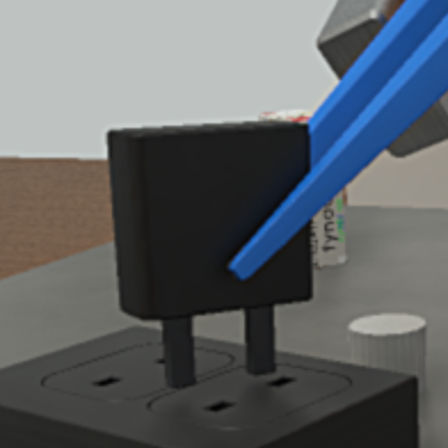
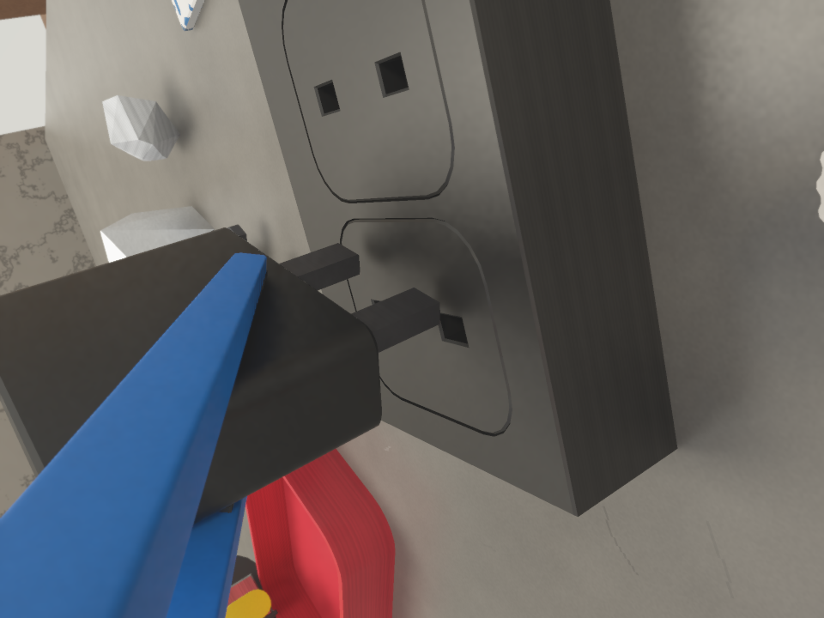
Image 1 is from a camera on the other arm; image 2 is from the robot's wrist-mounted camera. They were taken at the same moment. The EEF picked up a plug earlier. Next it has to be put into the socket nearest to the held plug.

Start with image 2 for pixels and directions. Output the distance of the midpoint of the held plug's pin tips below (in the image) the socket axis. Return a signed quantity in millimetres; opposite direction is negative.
-8

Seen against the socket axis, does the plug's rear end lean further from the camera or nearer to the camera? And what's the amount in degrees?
4° nearer

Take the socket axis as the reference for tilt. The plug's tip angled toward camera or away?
away

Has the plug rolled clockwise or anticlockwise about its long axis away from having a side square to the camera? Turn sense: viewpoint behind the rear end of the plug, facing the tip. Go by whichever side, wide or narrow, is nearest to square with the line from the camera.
Clockwise

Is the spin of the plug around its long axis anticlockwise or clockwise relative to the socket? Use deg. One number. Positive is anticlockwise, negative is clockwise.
-19

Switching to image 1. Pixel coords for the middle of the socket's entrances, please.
(251, 393)

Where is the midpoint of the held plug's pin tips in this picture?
(221, 379)

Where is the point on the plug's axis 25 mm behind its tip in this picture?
(216, 276)

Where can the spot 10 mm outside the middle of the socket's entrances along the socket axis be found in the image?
(247, 353)

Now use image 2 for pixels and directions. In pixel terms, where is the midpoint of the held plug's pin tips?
(387, 279)

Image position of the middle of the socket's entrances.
(415, 321)

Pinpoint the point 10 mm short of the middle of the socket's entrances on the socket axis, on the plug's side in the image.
(366, 341)

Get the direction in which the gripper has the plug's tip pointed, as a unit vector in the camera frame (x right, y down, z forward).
[0.78, -0.34, 0.52]

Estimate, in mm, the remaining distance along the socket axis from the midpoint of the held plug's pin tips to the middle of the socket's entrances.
3 mm

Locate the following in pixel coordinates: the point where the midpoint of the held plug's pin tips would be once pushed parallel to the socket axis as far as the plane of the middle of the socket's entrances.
(400, 274)

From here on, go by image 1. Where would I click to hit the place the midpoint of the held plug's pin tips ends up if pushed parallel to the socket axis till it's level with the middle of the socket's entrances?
(222, 389)

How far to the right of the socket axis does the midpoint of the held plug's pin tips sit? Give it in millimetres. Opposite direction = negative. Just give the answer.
-7

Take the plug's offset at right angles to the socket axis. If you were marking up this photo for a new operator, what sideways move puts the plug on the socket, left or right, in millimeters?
Right, 7 mm
